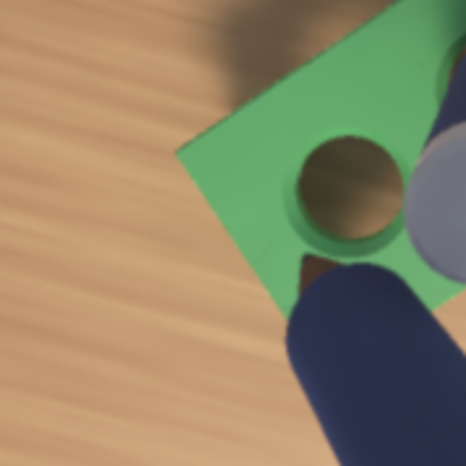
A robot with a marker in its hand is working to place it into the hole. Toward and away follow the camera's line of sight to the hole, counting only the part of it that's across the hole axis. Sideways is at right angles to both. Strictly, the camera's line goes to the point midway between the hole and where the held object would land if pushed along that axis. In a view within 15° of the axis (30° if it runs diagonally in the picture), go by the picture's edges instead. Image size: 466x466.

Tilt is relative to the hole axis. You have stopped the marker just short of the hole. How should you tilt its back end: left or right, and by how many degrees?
Left, 18.7°
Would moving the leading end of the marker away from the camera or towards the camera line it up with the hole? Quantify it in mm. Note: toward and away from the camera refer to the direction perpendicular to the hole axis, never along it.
0.2 mm towards
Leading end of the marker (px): (306, 258)
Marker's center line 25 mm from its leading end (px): (351, 326)
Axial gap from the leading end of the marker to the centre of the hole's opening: 34.3 mm
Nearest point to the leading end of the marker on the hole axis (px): (310, 258)
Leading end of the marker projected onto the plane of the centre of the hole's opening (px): (345, 192)
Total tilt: 20.9°
